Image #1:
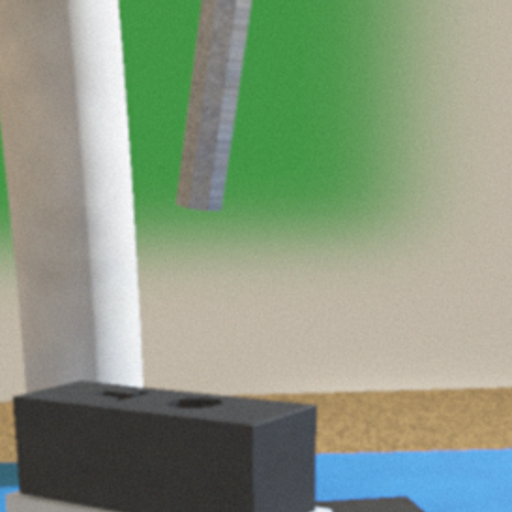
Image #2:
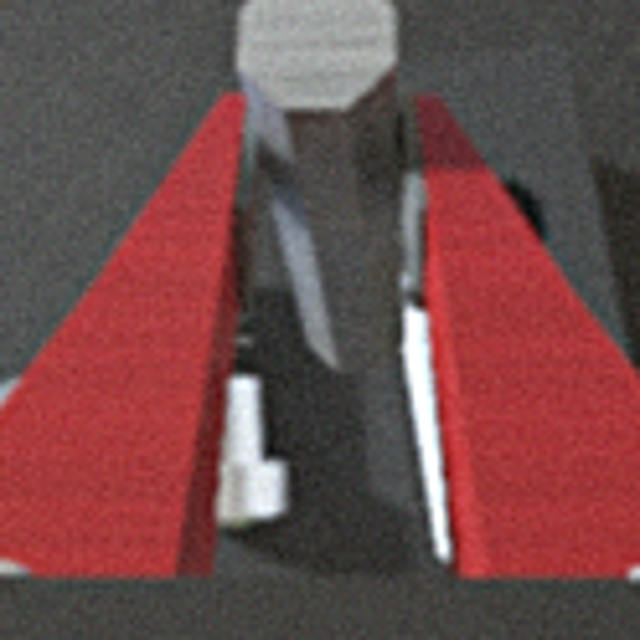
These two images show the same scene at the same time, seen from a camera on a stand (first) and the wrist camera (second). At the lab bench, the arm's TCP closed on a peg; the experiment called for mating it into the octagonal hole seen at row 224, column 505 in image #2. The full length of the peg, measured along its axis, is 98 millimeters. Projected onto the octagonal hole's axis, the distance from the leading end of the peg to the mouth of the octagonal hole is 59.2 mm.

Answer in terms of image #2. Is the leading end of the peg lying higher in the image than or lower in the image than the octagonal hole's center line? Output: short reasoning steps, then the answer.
Leading end at (358, 325), octagonal hole at (505, 224)
Gap along the axis ≈ 59.2 mm
Pushed straight in, it lands at (361, 352)
Its miss has a component of 126.7 px toward the bottom of the picture
Scale that way ≈ 5.06 px/mm
Offset = 126.7 / 5.06 = 25.0 mm
Final answer: Lower
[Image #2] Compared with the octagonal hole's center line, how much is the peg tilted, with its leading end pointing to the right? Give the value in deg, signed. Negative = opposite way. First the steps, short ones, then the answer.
Leading end at (358, 325)
50 mm back along its center line: (341, 211)
If it were straight, that would be at (355, 289)
The difference has a component of 13.0 px to the left
At about 7.95 px/mm, that's 13.0 / 7.95 = 1.6 mm
Its top leans asin(1.6 / 50) = 2° that way, so its leading end points to the right
Final answer: 2
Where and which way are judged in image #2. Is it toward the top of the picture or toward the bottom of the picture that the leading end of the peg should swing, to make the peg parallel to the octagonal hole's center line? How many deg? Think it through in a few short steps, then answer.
Leading end at (358, 325)
50 mm back along its center line: (341, 211)
If it were straight, that would be at (355, 289)
The difference has a component of 79.3 px toward the top of the picture
At about 7.83 px/mm, that's 79.3 / 7.83 = 10.1 mm
Its top leans asin(10.1 / 50) = 12° that way, so its leading end points toward the bottom of the picture
Final answer: Up, 12°
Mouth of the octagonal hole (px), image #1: (194, 403)
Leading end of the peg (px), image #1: (198, 206)
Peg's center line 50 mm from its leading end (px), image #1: (220, 44)
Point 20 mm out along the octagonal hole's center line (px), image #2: (514, 208)
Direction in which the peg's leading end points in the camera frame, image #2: [0.07, 0.40, 0.91]
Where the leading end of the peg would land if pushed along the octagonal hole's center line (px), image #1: (203, 382)
